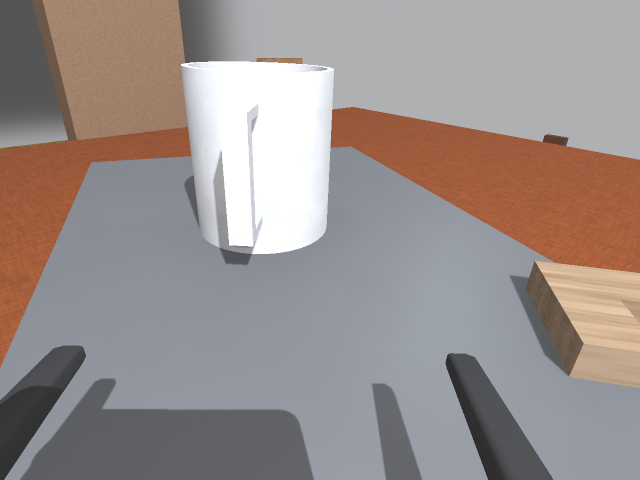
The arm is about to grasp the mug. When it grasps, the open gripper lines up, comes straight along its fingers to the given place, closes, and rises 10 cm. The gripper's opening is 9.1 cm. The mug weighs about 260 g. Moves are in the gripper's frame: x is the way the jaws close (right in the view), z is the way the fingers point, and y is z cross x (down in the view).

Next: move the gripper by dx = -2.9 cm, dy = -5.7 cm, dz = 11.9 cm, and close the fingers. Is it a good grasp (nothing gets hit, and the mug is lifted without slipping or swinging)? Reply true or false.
false
